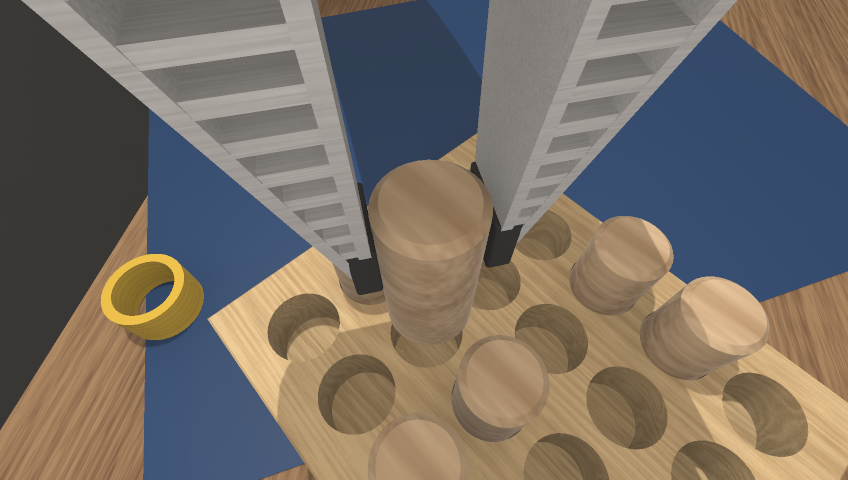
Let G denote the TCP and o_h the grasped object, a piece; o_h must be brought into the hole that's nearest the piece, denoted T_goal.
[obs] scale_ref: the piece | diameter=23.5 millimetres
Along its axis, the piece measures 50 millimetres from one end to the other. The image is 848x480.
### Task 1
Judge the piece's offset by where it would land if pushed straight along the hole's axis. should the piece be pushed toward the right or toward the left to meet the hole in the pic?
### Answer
toward the left
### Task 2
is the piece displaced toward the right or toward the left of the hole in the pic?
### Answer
toward the right
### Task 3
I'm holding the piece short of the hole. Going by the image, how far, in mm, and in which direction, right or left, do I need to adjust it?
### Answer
0.8 mm, left
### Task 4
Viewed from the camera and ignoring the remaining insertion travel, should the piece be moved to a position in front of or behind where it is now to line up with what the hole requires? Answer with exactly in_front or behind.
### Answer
behind
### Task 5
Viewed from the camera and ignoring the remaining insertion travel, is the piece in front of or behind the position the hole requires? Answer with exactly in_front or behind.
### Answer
in_front
